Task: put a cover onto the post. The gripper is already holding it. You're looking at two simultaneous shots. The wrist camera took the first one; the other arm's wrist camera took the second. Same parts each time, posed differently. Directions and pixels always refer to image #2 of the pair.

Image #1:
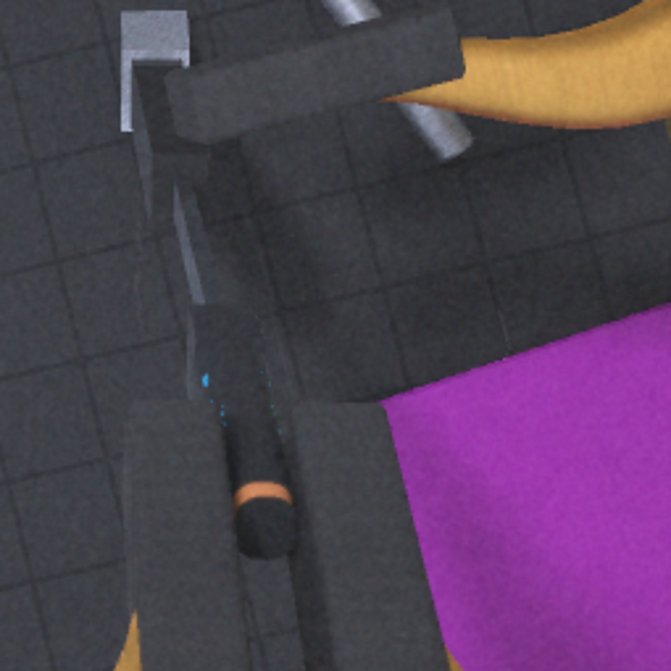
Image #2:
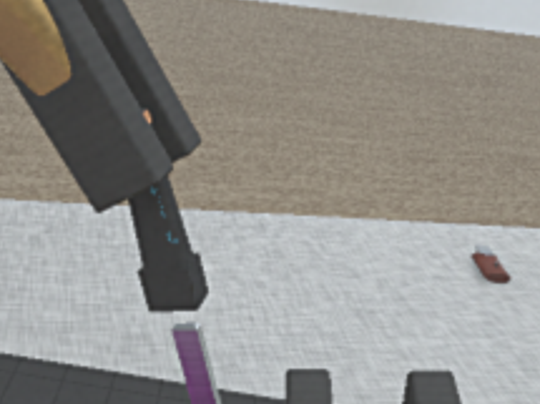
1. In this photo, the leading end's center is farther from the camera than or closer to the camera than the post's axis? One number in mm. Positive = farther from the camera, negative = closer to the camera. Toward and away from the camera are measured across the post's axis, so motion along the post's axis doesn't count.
0.0
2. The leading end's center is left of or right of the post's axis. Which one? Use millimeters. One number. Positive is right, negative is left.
0.0
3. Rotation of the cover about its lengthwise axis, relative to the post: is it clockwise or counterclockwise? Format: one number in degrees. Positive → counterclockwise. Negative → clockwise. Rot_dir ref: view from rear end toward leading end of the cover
0
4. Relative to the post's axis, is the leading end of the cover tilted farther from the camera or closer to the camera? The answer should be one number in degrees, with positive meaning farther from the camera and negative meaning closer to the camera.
0
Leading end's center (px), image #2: [179, 303]
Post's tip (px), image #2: [185, 324]
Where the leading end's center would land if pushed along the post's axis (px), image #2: [185, 324]
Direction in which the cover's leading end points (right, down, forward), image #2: [0.22, 0.89, 0.41]

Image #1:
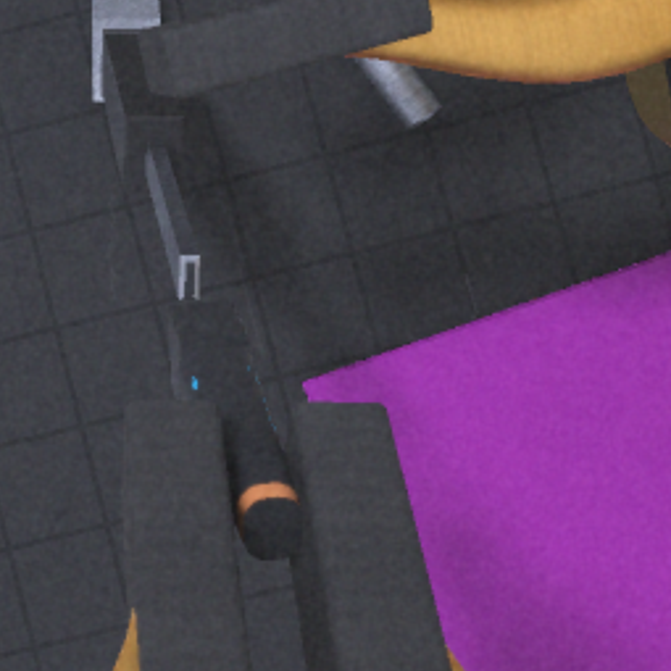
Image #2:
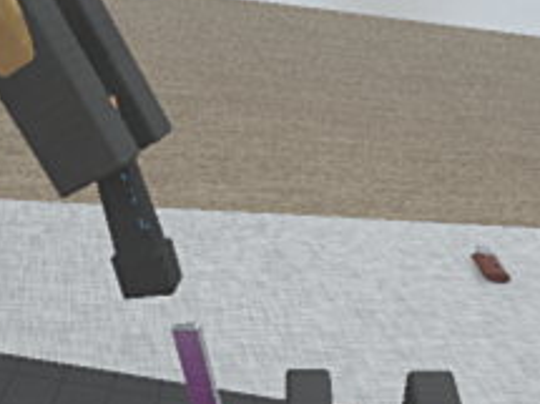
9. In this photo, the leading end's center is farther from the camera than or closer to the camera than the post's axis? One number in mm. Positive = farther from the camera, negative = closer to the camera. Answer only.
1.6
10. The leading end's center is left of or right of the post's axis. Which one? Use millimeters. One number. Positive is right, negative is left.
-3.9
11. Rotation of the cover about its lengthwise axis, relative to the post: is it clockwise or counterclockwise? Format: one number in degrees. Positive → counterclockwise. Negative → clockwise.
4
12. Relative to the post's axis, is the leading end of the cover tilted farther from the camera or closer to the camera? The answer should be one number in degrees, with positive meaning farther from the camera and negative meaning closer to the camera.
2
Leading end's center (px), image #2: [153, 288]
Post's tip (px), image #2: [185, 324]
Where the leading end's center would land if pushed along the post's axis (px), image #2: [164, 326]
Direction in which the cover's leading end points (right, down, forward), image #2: [0.24, 0.86, 0.45]
